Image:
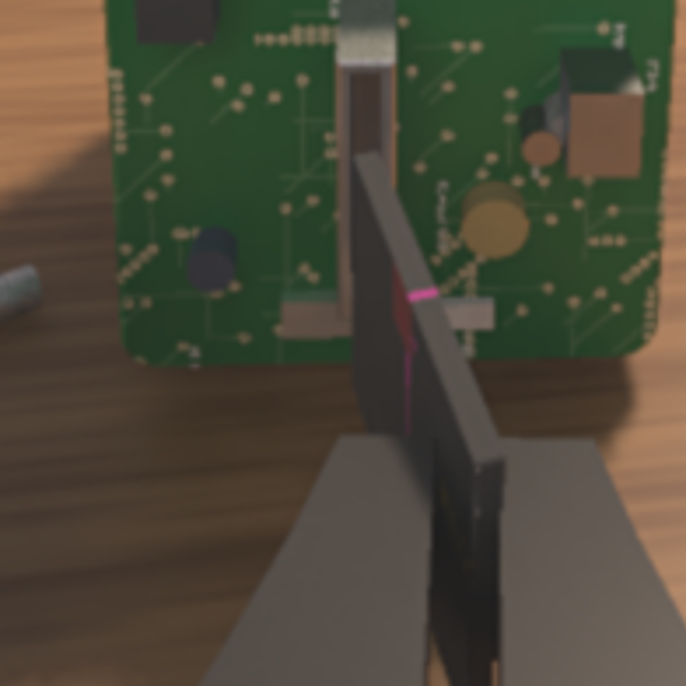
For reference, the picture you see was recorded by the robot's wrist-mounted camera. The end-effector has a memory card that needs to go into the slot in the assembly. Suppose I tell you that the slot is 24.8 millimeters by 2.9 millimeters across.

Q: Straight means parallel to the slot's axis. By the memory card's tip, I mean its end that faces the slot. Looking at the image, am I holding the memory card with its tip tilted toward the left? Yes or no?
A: Yes

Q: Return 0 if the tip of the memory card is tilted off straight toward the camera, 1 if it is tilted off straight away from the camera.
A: 0

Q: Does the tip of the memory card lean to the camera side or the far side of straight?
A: It leans to the camera side, by 4°.
